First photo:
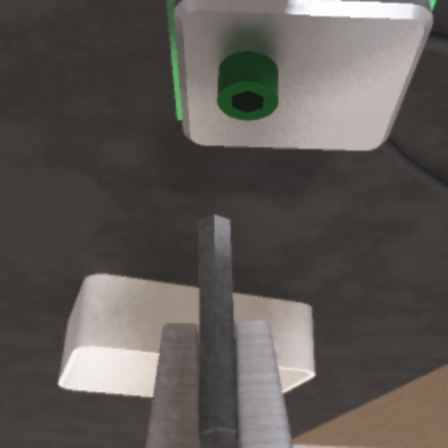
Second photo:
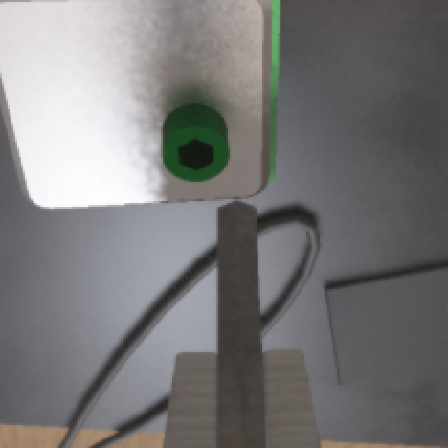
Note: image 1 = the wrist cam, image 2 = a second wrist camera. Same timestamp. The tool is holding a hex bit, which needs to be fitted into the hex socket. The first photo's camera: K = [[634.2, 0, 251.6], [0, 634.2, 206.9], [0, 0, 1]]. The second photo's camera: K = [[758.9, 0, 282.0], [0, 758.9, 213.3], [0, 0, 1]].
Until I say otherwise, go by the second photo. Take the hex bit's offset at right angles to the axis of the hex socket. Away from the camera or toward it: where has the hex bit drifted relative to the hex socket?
Toward it
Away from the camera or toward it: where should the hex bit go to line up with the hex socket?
Away from it
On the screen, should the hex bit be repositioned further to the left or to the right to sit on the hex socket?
It should be repositioned further to the left.
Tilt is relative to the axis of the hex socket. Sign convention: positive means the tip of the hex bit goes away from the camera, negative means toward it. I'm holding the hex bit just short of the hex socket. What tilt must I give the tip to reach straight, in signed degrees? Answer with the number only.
11
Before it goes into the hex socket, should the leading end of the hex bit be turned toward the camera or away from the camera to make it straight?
away
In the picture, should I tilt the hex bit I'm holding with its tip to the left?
Yes
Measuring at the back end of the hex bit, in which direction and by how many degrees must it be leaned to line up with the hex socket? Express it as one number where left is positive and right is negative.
-3°
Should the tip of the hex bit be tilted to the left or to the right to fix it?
The tip should be tilted to the left.
